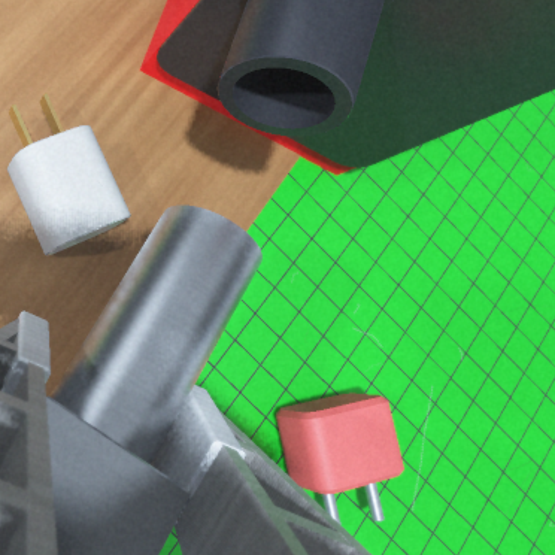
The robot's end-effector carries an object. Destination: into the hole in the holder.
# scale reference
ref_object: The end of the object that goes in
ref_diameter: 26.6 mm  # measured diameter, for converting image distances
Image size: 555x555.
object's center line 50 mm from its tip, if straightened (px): (145,432)
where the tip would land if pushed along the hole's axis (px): (263,82)
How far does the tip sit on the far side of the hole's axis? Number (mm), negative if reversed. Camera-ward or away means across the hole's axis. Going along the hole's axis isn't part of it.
-6
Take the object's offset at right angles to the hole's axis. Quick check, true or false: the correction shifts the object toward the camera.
False
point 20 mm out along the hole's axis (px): (261,162)
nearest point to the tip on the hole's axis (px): (231,253)
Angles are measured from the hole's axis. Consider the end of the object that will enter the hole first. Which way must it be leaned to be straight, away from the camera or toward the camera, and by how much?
Toward the camera, 4.9°
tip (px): (210,239)
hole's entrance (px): (281,100)
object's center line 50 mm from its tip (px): (109,412)
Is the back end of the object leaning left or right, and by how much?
Left, 10.2°
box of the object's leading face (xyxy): [162, 205, 262, 270]
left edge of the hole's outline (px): (232,89)
